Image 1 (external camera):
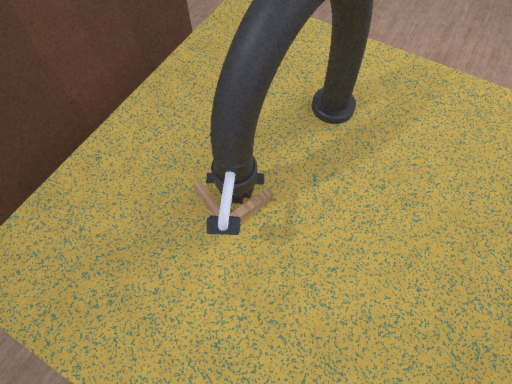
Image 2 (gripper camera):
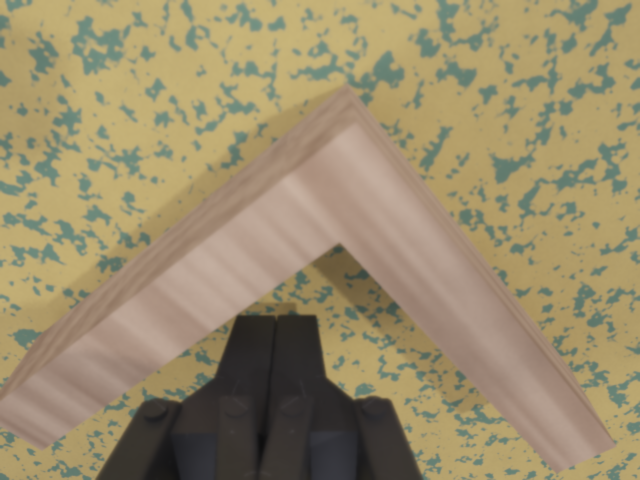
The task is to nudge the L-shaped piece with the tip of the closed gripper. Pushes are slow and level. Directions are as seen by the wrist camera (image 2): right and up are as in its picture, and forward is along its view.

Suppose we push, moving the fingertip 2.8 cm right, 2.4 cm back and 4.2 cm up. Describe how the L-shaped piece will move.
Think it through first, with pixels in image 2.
The push goes from [278, 347] to [406, 164].
In image 2, it goes mostly up.
The center of mass is at [320, 298]. Projected to the push's height, it's at [320, 285].
The push's line passes through the center of mass.
Pushing up, through the center of mass, slides it with almost no turn.
Answer: It slides along with almost no turn.
